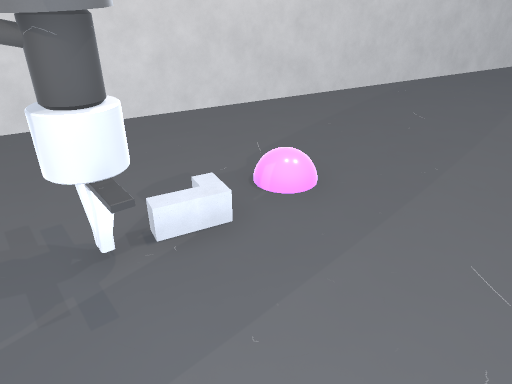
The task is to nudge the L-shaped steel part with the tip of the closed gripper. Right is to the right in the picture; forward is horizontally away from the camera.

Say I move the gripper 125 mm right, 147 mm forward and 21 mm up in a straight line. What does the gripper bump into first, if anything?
The L-shaped steel part
